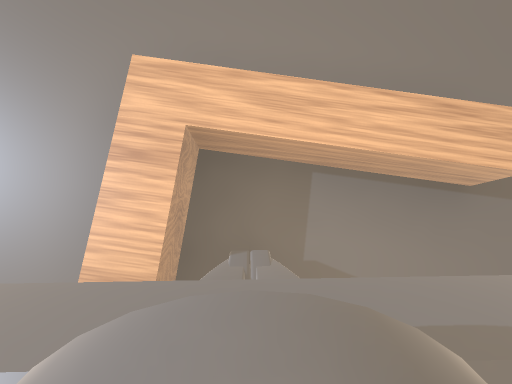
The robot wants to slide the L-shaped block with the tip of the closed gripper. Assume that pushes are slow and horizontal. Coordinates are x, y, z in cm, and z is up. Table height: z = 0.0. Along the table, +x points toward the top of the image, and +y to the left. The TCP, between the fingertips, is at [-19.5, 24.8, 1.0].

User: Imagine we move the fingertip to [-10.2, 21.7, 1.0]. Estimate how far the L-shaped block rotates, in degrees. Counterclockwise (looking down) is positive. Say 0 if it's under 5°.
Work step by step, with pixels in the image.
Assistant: The push goes from [249, 263] to [313, 70].
In the image, it goes mostly up.
The center of mass is at [269, 149].
The push's line passes right of the center of mass.
Pushing up, right of the center of mass, turns it counterclockwise.
Answer: 9
